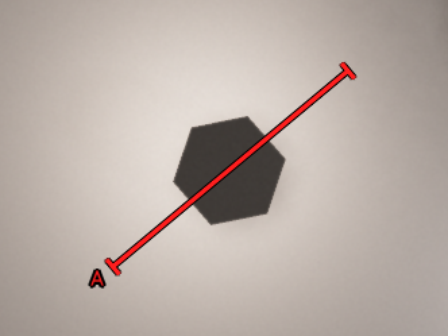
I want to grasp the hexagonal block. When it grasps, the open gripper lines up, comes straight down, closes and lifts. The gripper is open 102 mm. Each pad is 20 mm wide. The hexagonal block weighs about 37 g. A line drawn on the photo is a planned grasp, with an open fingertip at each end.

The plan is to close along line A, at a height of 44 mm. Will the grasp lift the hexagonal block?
No
